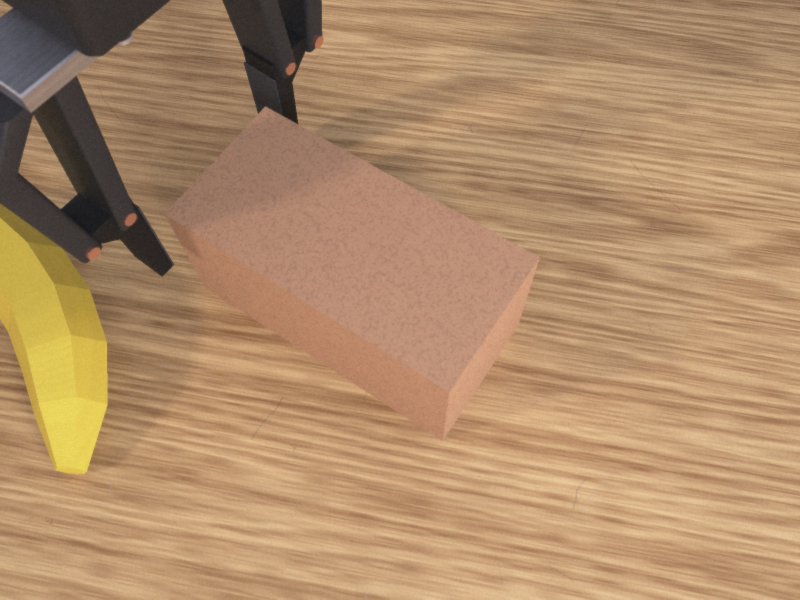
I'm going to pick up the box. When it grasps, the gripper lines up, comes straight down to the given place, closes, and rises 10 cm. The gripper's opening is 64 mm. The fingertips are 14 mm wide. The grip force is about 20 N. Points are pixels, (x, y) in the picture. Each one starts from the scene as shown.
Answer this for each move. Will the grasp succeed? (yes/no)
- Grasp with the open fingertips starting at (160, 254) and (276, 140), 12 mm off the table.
no
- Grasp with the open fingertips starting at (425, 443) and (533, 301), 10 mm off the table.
yes
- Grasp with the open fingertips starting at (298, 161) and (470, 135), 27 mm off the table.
no
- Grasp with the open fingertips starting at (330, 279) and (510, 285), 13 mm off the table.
no
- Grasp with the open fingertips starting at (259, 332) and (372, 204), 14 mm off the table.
yes
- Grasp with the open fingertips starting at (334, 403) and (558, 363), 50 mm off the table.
no
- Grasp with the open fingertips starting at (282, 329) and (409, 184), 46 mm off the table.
yes
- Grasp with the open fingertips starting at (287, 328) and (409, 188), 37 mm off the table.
yes
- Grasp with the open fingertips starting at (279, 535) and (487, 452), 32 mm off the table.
no
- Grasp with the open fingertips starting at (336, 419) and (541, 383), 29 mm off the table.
no
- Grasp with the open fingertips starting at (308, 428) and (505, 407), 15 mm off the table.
no
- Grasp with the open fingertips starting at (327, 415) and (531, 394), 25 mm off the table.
no
